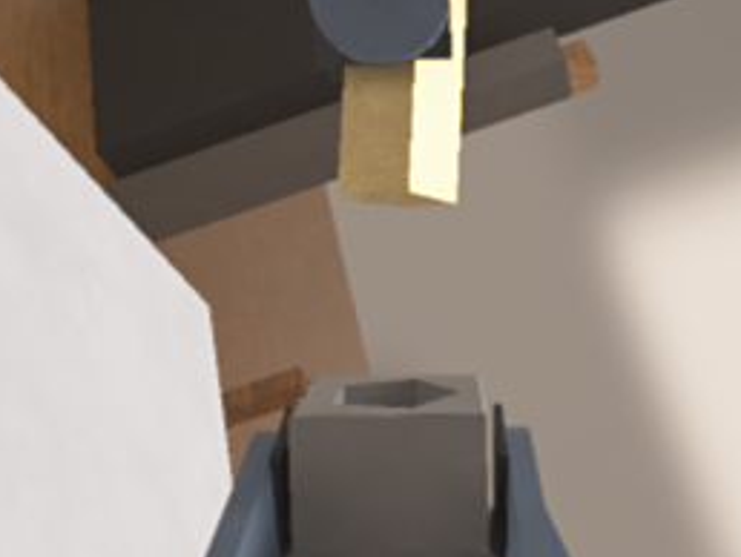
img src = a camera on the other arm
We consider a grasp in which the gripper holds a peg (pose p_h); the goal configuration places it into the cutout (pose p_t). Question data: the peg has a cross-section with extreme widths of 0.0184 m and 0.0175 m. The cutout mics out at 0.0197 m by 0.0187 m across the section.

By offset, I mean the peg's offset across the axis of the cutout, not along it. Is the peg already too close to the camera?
No

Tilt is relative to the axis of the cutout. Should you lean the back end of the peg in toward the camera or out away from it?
toward

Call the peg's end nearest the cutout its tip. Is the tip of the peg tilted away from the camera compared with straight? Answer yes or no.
no

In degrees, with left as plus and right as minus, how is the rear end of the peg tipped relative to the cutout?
-4°

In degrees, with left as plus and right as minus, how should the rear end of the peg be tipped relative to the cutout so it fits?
+4°

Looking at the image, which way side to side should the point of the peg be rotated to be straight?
Right
